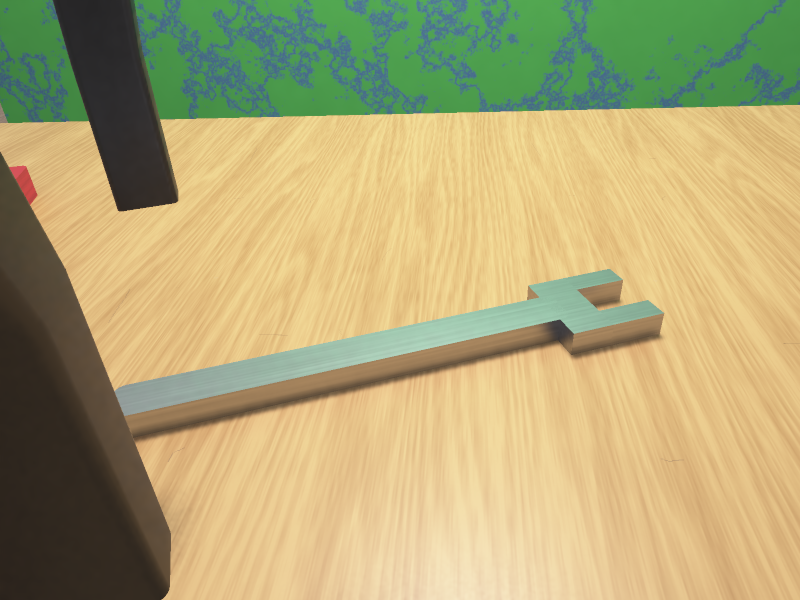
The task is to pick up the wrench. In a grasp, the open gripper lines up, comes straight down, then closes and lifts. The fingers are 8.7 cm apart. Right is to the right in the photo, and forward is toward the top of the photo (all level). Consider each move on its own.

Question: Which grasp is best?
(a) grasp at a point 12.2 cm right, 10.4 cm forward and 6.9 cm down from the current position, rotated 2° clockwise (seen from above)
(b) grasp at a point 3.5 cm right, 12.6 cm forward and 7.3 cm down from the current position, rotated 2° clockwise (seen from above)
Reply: (a)
